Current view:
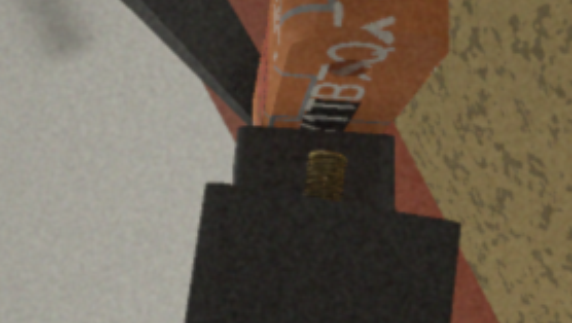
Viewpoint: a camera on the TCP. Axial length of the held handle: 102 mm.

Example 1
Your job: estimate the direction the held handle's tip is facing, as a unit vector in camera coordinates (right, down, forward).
[0.12, -0.98, 0.13]

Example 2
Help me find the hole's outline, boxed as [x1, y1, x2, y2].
[328, 60, 370, 78]

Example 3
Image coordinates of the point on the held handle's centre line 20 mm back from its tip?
(310, 289)

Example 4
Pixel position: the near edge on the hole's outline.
(350, 60)

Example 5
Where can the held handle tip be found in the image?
(328, 156)

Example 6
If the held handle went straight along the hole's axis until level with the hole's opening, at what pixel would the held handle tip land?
(328, 55)

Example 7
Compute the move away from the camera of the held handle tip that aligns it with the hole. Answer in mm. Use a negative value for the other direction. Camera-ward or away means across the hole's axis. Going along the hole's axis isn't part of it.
5.2

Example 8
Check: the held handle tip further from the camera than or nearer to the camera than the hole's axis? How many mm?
nearer, 5.2 mm

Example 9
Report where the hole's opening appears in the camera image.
(349, 69)

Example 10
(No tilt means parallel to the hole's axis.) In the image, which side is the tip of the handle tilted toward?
Right

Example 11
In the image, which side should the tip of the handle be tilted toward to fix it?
Left
